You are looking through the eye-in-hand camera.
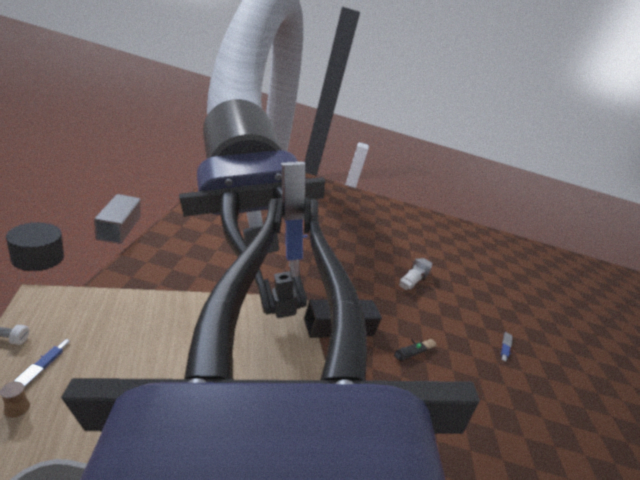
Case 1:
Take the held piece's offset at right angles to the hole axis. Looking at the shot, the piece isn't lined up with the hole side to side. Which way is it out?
Right
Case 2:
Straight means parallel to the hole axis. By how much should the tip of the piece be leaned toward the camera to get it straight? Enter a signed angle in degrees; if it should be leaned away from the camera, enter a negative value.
-12°
